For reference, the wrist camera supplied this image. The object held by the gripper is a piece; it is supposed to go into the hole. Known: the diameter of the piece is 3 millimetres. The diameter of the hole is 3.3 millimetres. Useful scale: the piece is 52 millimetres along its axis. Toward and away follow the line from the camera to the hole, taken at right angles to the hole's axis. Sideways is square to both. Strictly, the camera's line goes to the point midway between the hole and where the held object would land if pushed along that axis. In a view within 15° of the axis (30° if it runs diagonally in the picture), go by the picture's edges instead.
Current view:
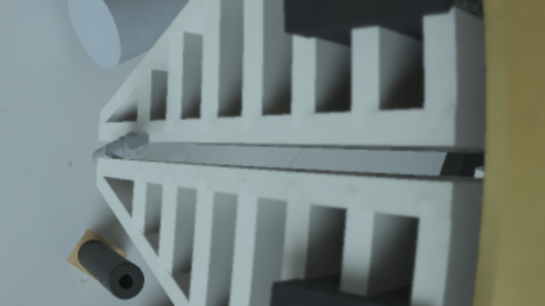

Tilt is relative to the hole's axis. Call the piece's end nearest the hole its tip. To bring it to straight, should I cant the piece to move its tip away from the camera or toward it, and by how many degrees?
Tip toward the camera, 8°
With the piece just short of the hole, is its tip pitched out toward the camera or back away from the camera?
Back away from the camera
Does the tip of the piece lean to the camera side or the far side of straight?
It leans to the far side, by 8°.
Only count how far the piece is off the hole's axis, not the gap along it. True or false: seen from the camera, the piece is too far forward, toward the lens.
True
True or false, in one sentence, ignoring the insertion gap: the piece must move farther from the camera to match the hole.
True, it must move farther from the camera.
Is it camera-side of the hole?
Yes.
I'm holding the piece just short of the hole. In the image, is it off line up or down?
up
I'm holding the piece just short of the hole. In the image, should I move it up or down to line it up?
down
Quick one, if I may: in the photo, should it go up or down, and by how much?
Down, 20.9 mm
